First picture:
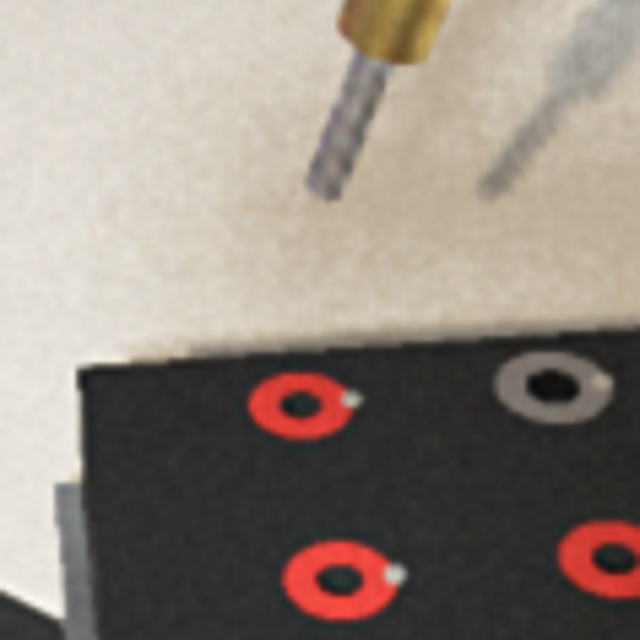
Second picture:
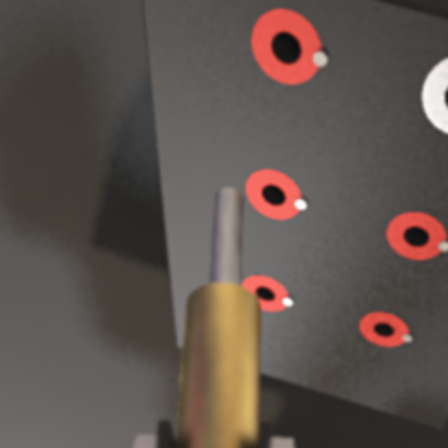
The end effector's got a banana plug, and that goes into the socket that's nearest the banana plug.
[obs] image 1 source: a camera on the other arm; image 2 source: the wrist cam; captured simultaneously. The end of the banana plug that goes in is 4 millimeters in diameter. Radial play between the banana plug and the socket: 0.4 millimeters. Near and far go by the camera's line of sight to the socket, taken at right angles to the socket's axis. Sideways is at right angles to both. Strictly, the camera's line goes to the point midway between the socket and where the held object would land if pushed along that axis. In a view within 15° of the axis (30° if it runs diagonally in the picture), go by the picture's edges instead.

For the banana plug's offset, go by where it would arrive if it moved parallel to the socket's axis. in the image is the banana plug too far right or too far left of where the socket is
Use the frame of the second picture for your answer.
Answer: too far right
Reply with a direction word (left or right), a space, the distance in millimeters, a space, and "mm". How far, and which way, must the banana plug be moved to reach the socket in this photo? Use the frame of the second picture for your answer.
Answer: left 1.8 mm
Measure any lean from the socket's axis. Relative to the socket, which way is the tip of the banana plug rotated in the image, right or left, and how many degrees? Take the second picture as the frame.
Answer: Left, 17 degrees
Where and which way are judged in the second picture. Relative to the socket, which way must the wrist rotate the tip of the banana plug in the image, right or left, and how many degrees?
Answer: Right, 17 degrees
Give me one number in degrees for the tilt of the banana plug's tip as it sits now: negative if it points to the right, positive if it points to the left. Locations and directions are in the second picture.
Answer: +17°
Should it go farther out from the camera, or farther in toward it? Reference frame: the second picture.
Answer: Farther in toward the camera, 1.7 mm.
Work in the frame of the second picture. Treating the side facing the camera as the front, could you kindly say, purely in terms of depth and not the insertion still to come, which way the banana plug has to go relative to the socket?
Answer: Toward the front
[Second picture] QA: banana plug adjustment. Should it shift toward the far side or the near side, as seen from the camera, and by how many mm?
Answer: Near side, 1.7 mm
